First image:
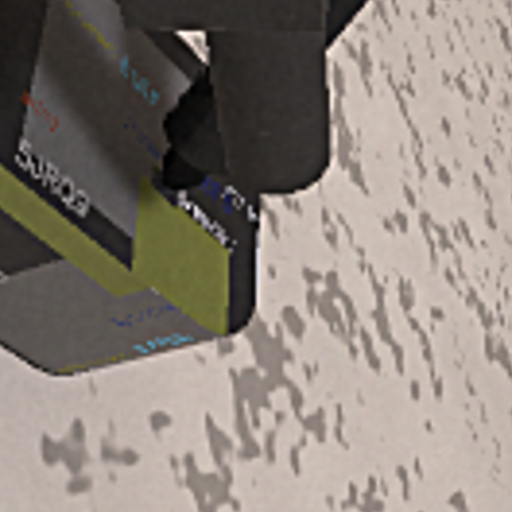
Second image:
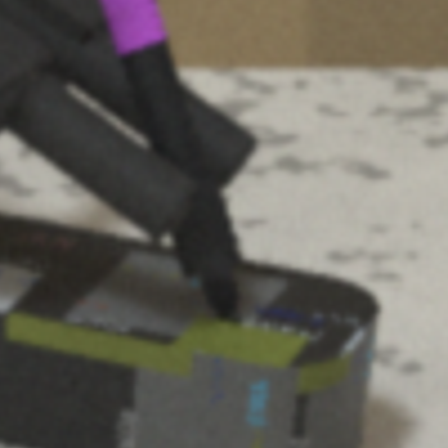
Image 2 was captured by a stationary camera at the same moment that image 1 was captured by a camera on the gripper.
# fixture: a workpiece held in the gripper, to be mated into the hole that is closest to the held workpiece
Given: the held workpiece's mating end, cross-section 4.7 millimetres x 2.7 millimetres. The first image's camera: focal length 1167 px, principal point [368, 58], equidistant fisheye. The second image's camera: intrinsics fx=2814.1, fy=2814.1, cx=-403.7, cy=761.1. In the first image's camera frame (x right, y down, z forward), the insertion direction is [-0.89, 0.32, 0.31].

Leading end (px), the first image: [170, 184]
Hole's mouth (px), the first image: [165, 186]
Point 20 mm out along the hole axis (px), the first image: [323, 133]
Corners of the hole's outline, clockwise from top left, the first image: [153, 162], [179, 186], [177, 210], [151, 186]
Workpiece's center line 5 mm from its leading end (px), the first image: [192, 157]
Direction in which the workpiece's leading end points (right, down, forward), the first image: [-0.57, 0.66, 0.48]
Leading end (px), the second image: [228, 314]
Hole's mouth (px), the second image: [228, 318]
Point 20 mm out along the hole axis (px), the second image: [241, 201]
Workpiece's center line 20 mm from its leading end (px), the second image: [190, 194]
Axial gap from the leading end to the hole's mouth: 0.7 mm
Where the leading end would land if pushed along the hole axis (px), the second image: [228, 318]
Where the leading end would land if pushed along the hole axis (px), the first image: [165, 186]

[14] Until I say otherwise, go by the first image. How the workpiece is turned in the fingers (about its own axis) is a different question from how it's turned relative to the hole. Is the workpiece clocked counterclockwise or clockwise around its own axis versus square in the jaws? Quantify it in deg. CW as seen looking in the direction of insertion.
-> Can't tell exactly from this view: probably between 11° clockwise and 26° counterclockwise. I'd look again from closer, or from another side.

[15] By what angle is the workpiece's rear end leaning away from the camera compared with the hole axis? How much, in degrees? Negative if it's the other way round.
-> -16

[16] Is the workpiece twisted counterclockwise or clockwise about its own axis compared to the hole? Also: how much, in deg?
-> Can't tell exactly from this view: somewhere between 23° clockwise and 14° counterclockwise. A closer look or another angle would help.

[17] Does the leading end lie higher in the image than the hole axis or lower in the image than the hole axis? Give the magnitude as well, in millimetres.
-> 0.1 mm higher

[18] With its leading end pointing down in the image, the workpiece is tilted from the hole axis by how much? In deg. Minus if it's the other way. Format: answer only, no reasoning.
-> 25

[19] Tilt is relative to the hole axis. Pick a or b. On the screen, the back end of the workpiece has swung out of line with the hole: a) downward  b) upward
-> b
